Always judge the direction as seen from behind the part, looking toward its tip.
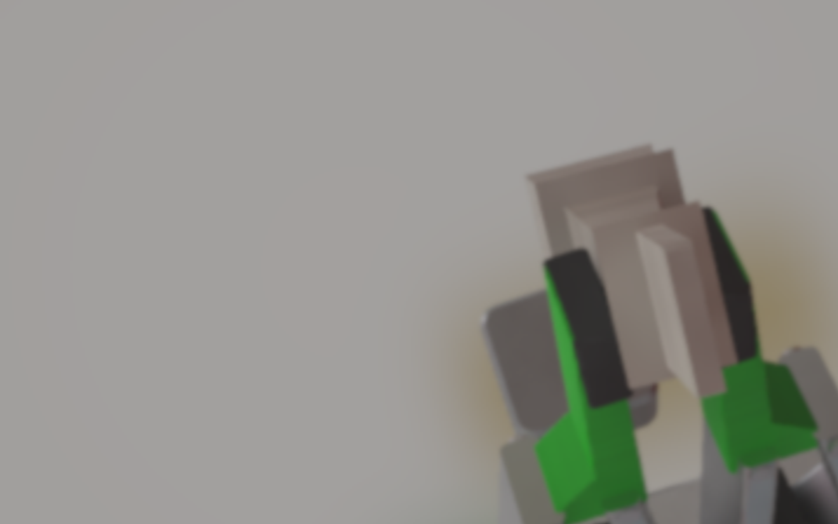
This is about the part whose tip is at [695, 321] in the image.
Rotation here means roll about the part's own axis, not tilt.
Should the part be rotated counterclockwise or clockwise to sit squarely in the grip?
Clockwise
